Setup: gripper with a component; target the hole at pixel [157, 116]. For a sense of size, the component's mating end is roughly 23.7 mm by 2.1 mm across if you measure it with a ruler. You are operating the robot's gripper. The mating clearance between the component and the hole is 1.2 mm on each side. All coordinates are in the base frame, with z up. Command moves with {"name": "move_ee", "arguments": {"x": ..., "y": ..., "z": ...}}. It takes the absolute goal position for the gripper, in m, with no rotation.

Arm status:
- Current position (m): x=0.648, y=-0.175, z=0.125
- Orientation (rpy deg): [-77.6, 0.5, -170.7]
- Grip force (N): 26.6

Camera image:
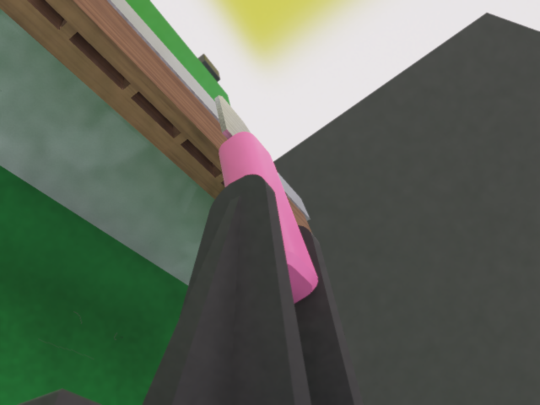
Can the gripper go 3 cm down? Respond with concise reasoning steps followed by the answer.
Now at x=0.648, y=-0.175, z=0.125
Move by x=0.000, y=0.000, z=-0.030
x: 0.648 + 0.000 = 0.648
y: -0.175 + 0.000 = -0.175
z: 0.125 - 0.030 = 0.095
Final answer: {"name": "move_ee", "arguments": {"x": 0.648, "y": -0.175, "z": 0.095}}
